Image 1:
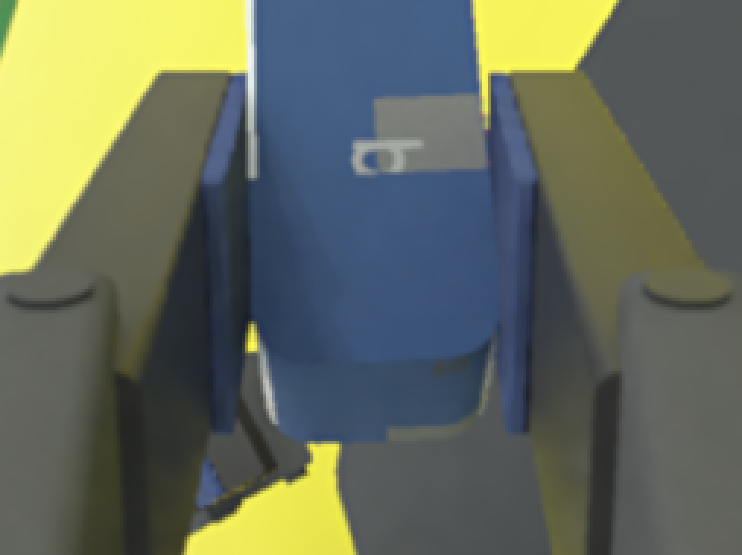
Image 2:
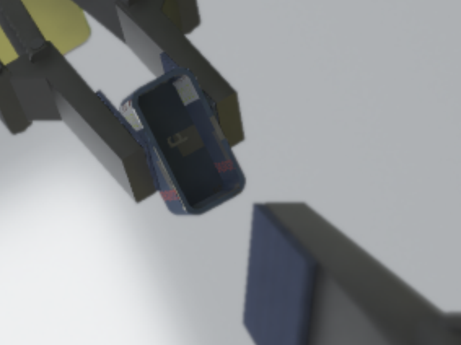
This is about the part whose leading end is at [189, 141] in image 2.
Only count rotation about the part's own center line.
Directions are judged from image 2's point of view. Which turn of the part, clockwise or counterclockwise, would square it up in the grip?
Counterclockwise
